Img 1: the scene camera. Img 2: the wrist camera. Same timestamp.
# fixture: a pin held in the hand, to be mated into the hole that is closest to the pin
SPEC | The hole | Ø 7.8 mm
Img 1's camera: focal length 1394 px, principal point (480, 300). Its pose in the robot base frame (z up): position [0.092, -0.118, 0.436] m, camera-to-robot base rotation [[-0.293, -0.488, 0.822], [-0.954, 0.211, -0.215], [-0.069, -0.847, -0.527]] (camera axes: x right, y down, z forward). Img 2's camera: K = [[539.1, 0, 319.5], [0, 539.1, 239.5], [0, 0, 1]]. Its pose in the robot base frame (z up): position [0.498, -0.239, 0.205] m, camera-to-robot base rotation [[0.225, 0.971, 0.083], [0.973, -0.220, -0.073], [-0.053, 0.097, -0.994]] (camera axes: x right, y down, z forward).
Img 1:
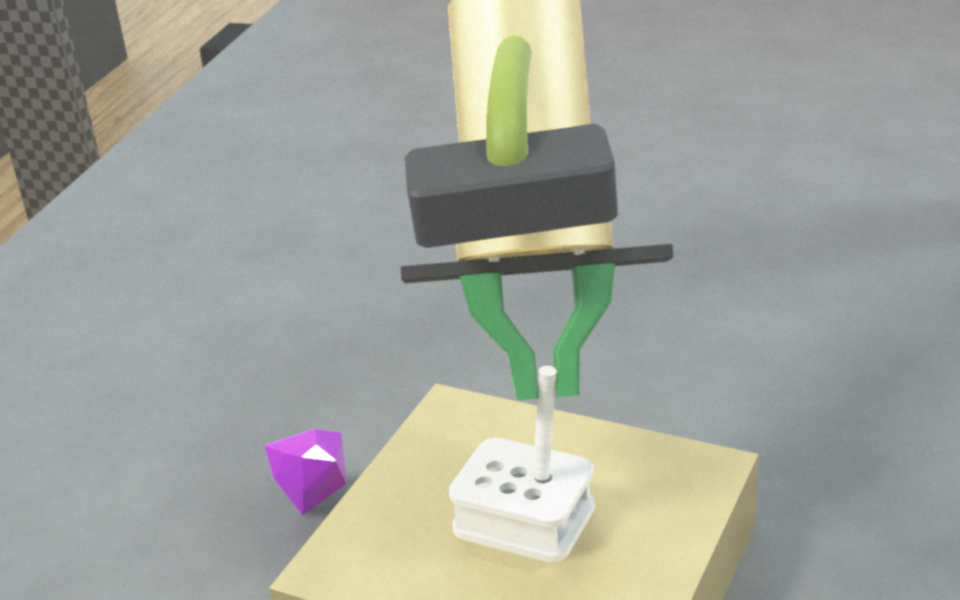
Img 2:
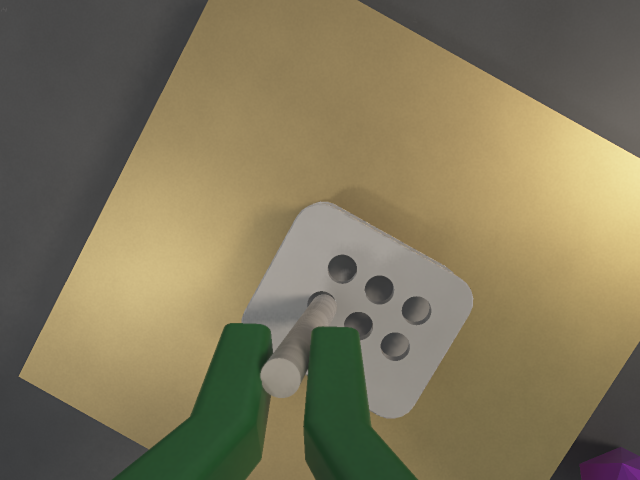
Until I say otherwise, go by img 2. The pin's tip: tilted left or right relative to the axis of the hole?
right

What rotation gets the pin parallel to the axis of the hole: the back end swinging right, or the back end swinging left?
right

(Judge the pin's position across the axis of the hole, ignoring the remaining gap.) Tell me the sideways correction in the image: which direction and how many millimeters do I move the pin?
Left, 0.7 mm

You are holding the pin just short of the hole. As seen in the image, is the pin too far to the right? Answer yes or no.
Yes
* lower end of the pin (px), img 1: (541, 474)
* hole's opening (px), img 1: (543, 477)
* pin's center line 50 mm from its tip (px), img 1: (547, 375)
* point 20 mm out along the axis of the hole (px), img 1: (541, 439)
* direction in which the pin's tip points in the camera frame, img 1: [-0.02, 0.86, 0.52]
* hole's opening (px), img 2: (321, 305)
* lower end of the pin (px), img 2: (324, 307)
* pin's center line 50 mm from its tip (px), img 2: (283, 373)
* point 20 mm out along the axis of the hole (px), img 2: (317, 324)
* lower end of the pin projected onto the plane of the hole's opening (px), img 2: (324, 305)
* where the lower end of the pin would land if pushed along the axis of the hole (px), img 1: (541, 478)

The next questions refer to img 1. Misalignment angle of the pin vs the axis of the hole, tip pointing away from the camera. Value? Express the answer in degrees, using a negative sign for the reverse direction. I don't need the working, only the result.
-1
